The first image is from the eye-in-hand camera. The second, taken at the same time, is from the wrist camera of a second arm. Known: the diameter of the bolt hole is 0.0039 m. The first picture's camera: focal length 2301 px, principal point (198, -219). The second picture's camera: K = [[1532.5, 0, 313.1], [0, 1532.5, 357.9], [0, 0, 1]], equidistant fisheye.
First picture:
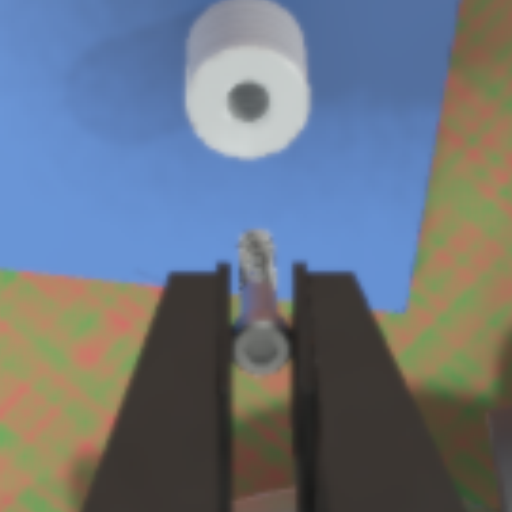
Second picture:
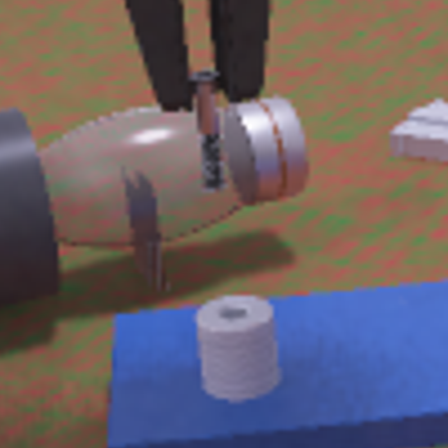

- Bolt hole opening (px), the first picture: (248, 104)
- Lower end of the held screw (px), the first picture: (255, 244)
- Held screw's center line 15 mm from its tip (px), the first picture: (260, 340)
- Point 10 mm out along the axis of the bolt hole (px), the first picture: (250, 158)
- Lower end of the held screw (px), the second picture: (215, 188)
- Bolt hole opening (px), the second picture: (234, 311)
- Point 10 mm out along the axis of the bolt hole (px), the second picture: (227, 245)
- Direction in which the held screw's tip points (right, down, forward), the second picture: [0.07, 0.86, 0.50]
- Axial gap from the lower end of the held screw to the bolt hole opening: 16.9 mm
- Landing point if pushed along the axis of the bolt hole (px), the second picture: (227, 299)
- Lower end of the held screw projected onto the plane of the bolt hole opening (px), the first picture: (251, 146)
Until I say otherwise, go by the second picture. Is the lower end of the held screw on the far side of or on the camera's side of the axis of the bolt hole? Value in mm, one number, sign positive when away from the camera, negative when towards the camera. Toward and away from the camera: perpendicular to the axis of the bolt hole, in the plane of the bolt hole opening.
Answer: +4.0
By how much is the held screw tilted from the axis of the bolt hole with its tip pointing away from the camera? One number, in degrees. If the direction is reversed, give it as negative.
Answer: +2
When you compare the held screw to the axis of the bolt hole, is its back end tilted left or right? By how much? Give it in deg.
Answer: 0°
